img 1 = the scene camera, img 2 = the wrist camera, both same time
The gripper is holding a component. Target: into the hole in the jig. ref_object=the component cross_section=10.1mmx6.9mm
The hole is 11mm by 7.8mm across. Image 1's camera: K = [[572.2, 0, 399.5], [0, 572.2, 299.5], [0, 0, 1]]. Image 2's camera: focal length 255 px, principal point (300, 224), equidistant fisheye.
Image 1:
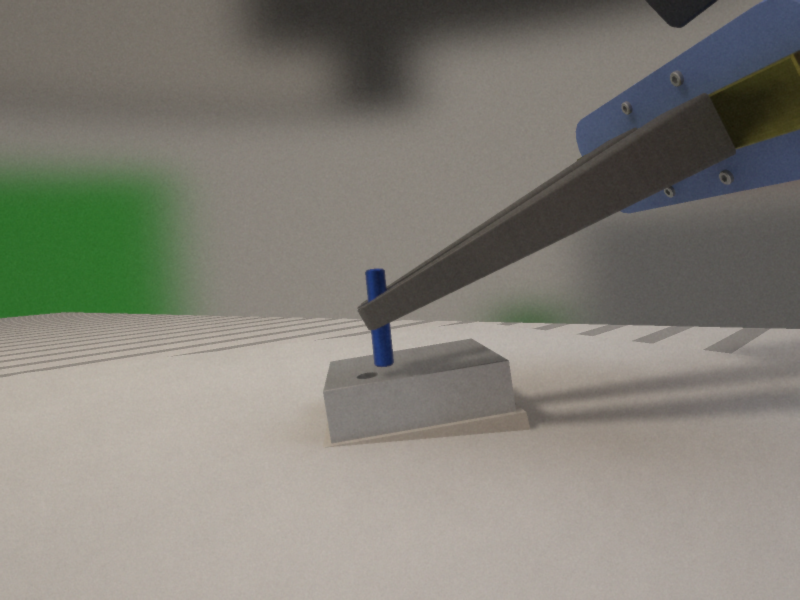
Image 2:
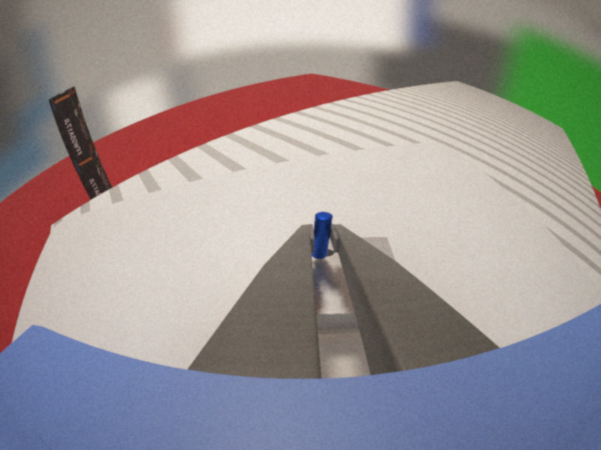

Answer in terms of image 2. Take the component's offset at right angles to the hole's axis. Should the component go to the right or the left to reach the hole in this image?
The right
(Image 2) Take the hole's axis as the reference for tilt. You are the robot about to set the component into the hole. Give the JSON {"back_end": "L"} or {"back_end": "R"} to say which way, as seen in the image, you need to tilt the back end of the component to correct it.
{"back_end": "L"}
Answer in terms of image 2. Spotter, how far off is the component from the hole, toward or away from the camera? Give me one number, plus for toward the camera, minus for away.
+7 mm
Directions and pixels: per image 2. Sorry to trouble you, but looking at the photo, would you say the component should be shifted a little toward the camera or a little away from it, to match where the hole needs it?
away
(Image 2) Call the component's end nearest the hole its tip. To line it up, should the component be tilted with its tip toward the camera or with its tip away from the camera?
Tilt it 3° with its tip toward the camera.
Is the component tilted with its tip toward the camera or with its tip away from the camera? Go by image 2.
It's tilted 3° with its tip away from the camera.
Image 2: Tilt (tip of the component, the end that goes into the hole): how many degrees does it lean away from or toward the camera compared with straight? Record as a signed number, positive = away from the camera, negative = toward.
3°
